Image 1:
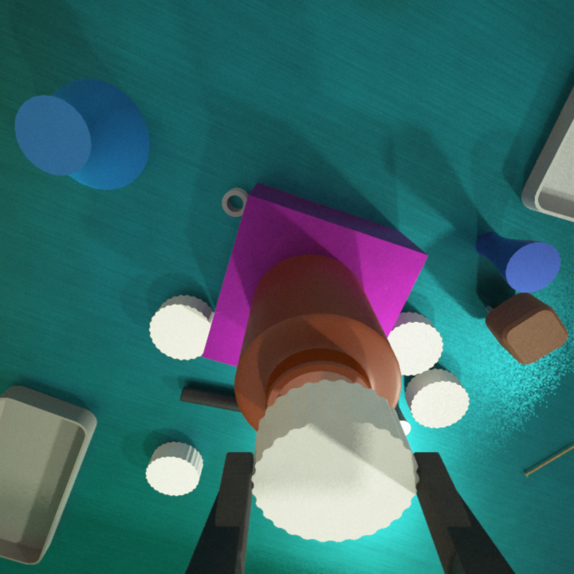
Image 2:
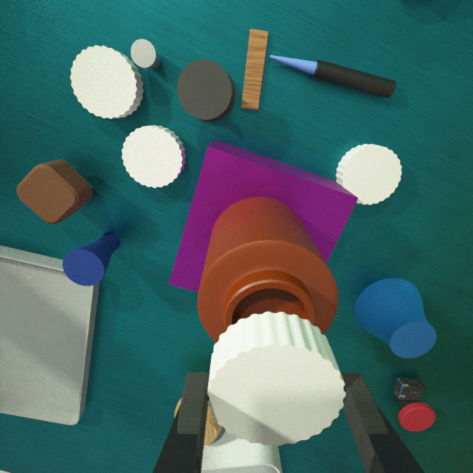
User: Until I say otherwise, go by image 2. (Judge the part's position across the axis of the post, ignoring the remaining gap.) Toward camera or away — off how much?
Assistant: 5 mm away from the camera.

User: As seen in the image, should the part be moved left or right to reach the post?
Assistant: Right
